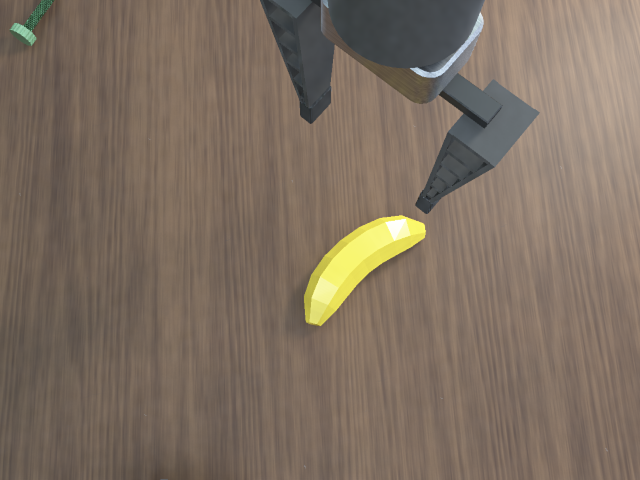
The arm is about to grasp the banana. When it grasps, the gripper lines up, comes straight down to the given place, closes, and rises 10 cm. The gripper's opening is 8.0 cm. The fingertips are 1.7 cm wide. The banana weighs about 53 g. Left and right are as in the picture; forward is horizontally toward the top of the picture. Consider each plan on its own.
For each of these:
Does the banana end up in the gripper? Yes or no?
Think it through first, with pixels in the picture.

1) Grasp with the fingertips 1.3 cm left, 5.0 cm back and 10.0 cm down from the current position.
Open fingertips: (303, 234) and (386, 303)
Their height above the table: 0.9 cm
Way in: clear.
The fingers overlap it by 1.9 cm from their tips.
Width at the pads: 3.2 cm
Once gripped, the pads press on it head-on.
Weight: about 53 g
Center of mass: (358, 260), 1.3 cm horizontally from the middle of where it's gripped
The pads can hold that.
Answer: Yes

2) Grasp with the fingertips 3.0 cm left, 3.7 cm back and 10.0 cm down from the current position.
Open fingertips: (281, 218) and (364, 286)
Their height above the table: 0.8 cm
Way in: clear.
The fingers overlap it by 1.9 cm from their tips.
Width at the pads: 3.3 cm
Once gripped, the pads press on it about 5° from head-on.
Weight: about 53 g
Center of mass: (358, 260), 1.4 cm horizontally from the middle of where it's gripped
The pads can hold that.
Answer: Yes

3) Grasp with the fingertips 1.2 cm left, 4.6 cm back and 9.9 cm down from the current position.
Open fingertips: (305, 229) and (389, 298)
Their height above the table: 1.0 cm
Way in: clear.
The fingers overlap it by 1.7 cm from their tips.
Width at the pads: 3.3 cm
Once gripped, the pads press on it head-on.
Weight: about 53 g
Center of mass: (358, 260), 0.8 cm horizontally from the middle of where it's gripped
The pads can hold that.
Answer: Yes

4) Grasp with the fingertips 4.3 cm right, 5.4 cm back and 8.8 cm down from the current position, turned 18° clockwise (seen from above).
Open fingertips: (392, 225) and (454, 318)
Their height above the table: 2.0 cm
Way in: a finger hits the banana at (381, 227).
Answer: No

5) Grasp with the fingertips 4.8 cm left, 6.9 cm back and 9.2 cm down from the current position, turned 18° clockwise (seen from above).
Open fingertips: (268, 245) and (325, 339)
Their height above the table: 1.7 cm
Way in: clear.
The fingers overlap it by 0.5 cm from their tips.
They meet a corner or a slope.
That's too steep for friction to hold.
Answer: No

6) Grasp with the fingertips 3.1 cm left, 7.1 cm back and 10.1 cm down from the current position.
Open fingertips: (278, 262) and (362, 332)
Their height above the table: 0.8 cm
Way in: clear.
The fingers overlap it by 1.8 cm from their tips.
Width at the pads: 3.0 cm
Once gripped, the pads press on it head-on.
Weight: about 53 g
Center of mass: (358, 260), 3.9 cm horizontally from the middle of where it's gripped
The pads can hold that.
Answer: Yes
